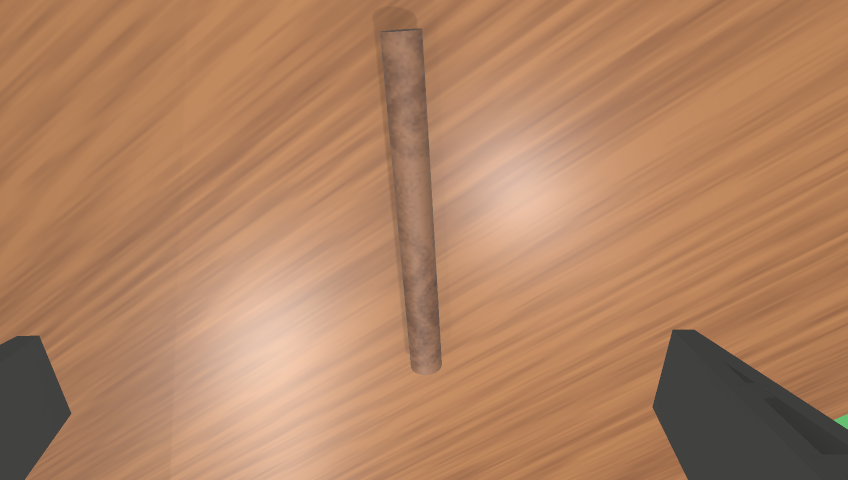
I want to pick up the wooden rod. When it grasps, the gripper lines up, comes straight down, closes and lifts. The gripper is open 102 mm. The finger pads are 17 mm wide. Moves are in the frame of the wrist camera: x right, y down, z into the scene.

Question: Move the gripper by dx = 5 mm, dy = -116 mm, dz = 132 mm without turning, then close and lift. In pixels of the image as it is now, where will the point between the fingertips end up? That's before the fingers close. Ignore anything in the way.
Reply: (410, 24)

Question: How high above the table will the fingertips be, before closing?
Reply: 7 mm

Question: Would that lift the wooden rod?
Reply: Yes
